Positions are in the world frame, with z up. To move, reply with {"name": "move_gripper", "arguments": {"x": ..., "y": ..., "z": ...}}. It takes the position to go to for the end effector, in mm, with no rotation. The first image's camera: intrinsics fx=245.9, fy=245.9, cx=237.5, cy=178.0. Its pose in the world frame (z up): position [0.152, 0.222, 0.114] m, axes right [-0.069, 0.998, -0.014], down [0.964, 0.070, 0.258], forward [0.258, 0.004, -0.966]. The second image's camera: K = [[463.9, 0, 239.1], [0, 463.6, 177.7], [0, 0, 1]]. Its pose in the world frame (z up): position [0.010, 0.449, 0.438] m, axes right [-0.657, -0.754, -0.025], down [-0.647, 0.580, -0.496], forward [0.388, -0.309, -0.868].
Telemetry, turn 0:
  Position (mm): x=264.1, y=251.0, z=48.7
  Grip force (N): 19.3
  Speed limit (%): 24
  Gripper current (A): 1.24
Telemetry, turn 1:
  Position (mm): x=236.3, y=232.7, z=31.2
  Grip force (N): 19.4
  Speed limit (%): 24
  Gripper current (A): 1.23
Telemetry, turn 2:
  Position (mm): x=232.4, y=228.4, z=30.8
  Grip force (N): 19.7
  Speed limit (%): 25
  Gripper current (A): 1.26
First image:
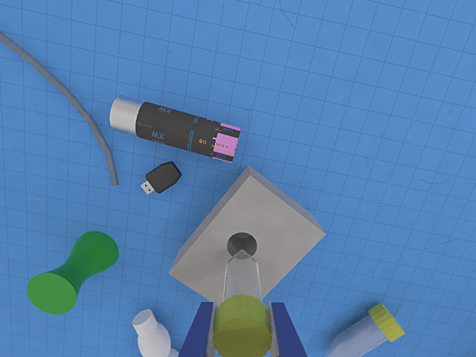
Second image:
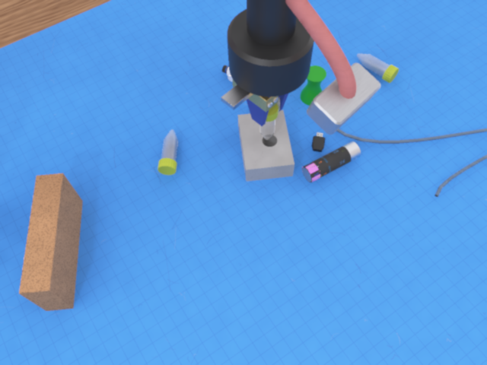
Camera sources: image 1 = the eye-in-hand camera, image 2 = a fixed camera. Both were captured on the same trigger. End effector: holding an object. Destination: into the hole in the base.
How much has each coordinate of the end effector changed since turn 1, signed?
x=-3.9, y=-4.3, z=-0.4
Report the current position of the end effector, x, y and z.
x=232.4, y=228.4, z=30.8
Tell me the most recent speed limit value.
25%
